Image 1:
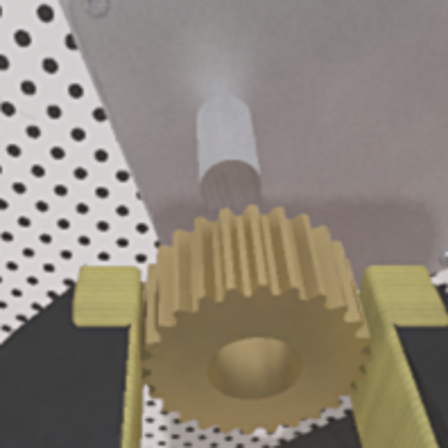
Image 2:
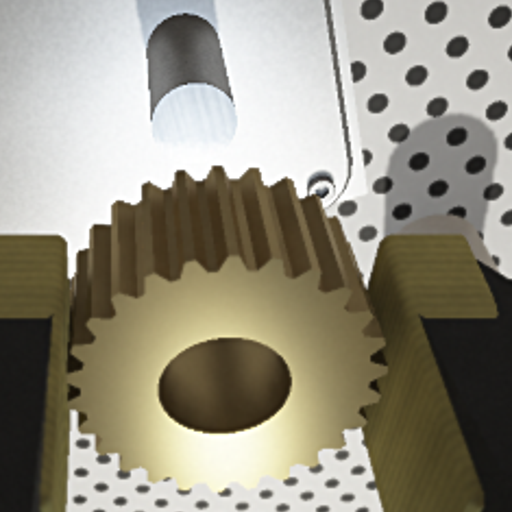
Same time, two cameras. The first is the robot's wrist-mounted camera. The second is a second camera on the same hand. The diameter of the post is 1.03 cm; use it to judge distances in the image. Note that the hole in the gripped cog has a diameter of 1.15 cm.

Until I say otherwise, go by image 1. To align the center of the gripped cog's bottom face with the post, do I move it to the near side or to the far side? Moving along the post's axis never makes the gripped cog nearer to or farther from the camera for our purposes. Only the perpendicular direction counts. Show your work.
Image 1: leading end at (245, 291), post at (230, 187)
Image 2: leading end at (211, 290), post at (194, 124)
Let g be the gap along the axis, d the offset away from image 1's camera, and s the offset to the right in image 1
s ≈ 0.6 mm
In image 1 it looks 13.7 mm out along the axis: 0.56 g + 0.83 d = 13.7
In image 2 it looks 15.7 mm out along the axis: 0.45 g - 0.89 d - 0.03 s = 15.7
Solving: g = 28.9 mm, d = -3.0 mm
So: Far side
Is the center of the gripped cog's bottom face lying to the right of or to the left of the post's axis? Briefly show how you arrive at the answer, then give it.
Leading end at (245, 291), post at (230, 187)
Gap along the axis ≈ 29.0 mm
Pushed straight on, it lands at (232, 171)
Its miss has a component of 3.8 px right
Scale that way ≈ 6.06 px/mm
Offset = 3.8 / 6.06 = 0.6 mm
So: Right
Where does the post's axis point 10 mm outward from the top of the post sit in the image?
(234, 223)
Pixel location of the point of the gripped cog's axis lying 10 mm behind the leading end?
(251, 346)
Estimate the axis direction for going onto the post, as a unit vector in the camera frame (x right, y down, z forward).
[0.00, -0.76, 0.65]
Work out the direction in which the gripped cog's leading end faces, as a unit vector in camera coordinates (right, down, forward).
[0.00, -0.76, 0.65]
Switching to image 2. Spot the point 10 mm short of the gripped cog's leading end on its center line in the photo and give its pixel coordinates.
(220, 358)
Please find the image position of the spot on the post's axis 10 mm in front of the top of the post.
(200, 166)
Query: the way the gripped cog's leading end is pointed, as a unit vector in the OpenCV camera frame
[0.00, -0.68, 0.74]
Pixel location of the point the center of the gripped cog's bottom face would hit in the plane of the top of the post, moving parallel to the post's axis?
(191, 147)
